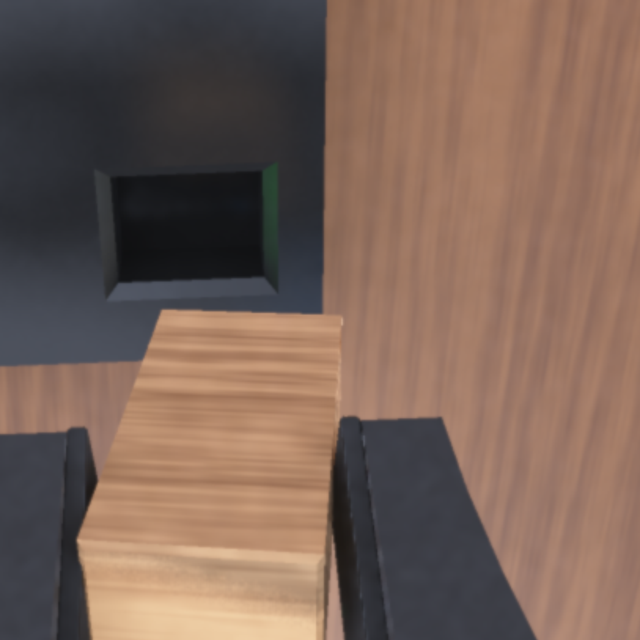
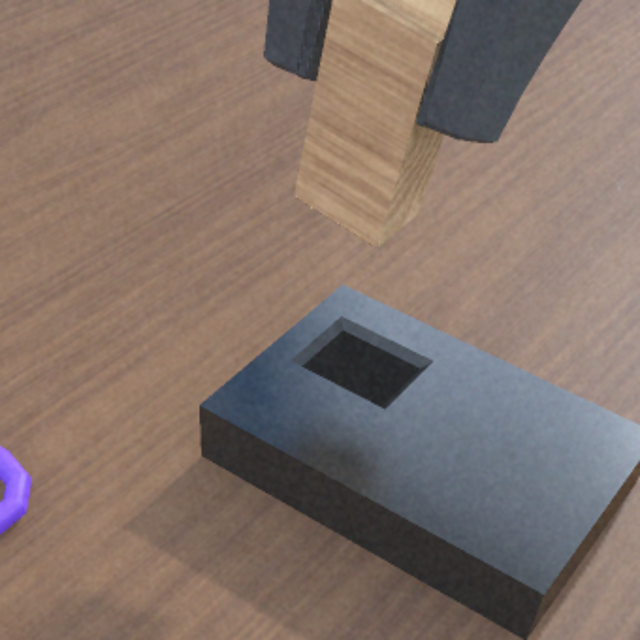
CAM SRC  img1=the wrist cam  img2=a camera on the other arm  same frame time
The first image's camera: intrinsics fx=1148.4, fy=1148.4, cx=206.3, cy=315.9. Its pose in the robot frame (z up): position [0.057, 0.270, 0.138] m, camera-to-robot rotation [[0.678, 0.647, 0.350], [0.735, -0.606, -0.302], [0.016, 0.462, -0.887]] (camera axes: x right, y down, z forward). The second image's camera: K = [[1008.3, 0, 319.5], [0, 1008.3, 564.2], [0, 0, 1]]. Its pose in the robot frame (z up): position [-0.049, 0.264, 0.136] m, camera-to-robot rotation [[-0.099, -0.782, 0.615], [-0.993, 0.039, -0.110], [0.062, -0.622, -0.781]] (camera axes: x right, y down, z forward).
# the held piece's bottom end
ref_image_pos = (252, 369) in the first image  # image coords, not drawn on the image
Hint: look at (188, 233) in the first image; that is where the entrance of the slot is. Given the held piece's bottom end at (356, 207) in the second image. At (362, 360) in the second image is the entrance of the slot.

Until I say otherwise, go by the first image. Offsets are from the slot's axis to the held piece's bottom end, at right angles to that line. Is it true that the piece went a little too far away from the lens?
Yes
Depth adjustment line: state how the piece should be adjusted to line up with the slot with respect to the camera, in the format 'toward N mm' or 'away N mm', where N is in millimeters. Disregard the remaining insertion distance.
toward 2.5 mm
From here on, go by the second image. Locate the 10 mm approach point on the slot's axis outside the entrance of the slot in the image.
(367, 317)
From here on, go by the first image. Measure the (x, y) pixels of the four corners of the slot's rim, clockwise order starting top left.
(109, 181), (263, 175), (264, 283), (117, 288)
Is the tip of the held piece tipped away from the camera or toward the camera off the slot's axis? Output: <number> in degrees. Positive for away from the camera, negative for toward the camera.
-0.2
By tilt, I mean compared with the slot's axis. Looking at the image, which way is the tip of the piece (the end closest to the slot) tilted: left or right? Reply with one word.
right
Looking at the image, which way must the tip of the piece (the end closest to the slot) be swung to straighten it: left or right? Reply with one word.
left
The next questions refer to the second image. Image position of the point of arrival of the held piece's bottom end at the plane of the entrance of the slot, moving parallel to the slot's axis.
(342, 341)
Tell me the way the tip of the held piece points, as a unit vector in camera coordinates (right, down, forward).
[-0.19, 0.54, 0.82]
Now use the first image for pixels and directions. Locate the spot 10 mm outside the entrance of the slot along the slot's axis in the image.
(189, 269)
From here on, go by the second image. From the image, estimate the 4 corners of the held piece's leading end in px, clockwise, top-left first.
(297, 198), (337, 169), (413, 215), (375, 247)
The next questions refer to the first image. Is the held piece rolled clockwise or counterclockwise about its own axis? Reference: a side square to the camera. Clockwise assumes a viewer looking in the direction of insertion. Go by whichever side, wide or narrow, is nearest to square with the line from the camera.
Counterclockwise
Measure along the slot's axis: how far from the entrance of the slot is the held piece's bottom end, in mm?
28.4 mm
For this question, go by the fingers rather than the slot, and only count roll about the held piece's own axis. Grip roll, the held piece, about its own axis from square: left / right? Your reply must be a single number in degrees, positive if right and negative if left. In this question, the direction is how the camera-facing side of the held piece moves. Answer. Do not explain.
0.0
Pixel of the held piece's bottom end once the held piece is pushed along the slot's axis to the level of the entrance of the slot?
(240, 249)
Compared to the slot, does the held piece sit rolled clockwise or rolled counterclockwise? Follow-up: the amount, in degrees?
0.0°
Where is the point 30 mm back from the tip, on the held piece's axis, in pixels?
(211, 573)
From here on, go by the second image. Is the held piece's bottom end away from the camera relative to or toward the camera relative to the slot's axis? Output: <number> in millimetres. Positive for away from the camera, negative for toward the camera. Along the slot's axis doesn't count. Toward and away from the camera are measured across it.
5.0
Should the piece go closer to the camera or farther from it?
Closer
